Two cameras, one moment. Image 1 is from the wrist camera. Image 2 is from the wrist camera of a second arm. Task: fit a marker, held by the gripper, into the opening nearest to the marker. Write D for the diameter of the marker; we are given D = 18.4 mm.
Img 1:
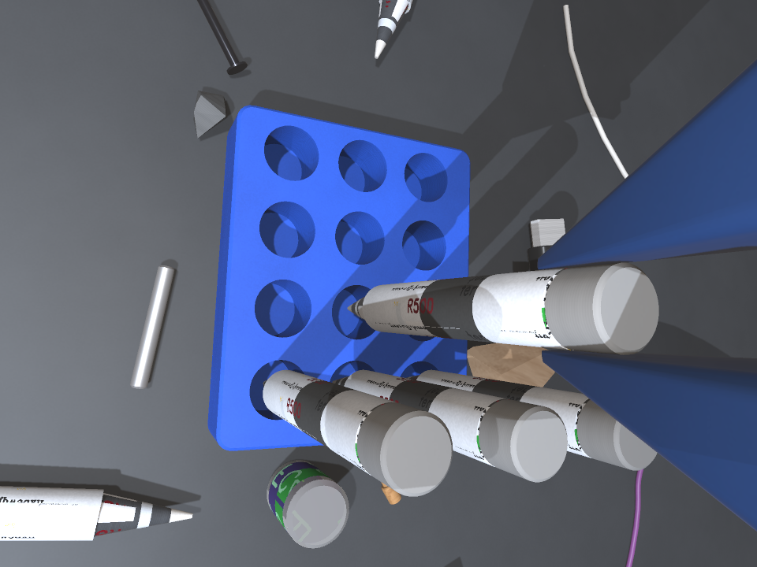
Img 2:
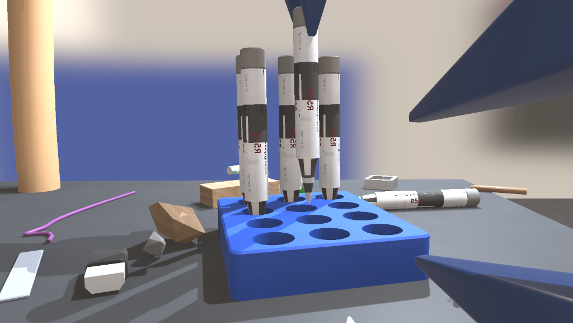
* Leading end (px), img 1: (349,308)
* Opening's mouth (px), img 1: (357,312)
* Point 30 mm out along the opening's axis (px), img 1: (386,310)
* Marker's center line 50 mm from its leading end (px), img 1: (401,308)
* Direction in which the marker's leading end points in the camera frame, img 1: [-0.43, 0.06, 0.90]
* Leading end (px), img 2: (308,203)
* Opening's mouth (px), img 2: (301,208)
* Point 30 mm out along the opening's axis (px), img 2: (300,169)
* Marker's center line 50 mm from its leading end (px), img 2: (307,139)
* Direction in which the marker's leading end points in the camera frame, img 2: [0.02, 1.00, 0.09]
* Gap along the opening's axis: 4 mm
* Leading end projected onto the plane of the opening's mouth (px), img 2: (308,208)
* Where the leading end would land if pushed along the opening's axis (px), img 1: (346,308)

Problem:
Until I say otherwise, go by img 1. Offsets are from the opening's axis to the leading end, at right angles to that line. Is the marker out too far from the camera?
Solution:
No

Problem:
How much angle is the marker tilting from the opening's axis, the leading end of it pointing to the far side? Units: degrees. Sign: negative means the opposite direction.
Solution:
0

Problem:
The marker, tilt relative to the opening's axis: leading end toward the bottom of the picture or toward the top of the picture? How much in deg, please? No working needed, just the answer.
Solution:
Up, 1°

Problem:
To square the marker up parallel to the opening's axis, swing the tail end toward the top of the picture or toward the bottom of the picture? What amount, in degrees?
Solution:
Up, 1°
